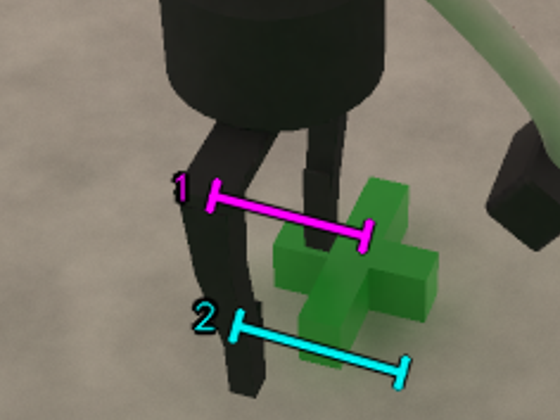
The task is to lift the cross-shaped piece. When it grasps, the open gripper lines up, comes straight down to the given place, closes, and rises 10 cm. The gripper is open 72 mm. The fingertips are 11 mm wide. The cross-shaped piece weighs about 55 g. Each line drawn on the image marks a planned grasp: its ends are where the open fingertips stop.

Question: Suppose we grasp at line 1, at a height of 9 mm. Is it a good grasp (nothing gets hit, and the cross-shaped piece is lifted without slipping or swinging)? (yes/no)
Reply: no
